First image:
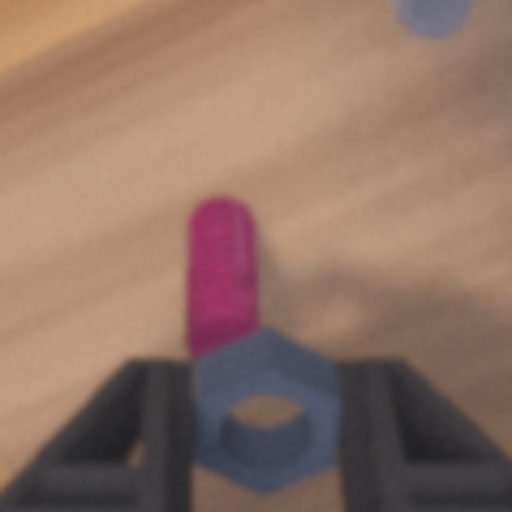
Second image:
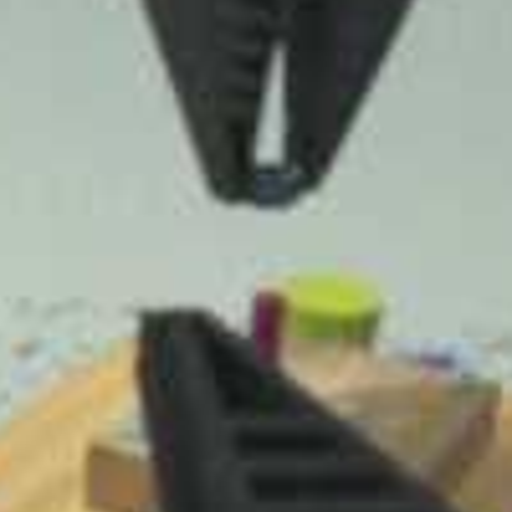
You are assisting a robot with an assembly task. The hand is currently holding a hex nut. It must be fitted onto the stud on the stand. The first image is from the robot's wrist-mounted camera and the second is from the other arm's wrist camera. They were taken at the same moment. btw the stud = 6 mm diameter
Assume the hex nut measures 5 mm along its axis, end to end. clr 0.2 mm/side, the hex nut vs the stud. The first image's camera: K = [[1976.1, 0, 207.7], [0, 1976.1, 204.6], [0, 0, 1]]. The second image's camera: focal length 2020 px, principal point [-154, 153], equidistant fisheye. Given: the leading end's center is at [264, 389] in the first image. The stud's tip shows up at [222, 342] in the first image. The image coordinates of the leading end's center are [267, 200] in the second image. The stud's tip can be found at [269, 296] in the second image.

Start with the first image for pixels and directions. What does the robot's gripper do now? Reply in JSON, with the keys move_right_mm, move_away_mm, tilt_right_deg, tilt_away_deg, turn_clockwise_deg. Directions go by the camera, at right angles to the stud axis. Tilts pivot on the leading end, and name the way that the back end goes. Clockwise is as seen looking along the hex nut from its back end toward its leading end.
{"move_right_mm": -3.0, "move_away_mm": 5.8, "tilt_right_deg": 0, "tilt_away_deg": 0, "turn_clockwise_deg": 0}
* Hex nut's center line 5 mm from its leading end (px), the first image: [266, 432]
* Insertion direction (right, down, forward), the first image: [0.00, -0.51, 0.86]
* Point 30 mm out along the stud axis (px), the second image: [285, 117]
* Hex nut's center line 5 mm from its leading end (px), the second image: [270, 170]
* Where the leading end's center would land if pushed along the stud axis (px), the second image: [260, 281]
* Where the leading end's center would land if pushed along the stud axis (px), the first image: [259, 278]
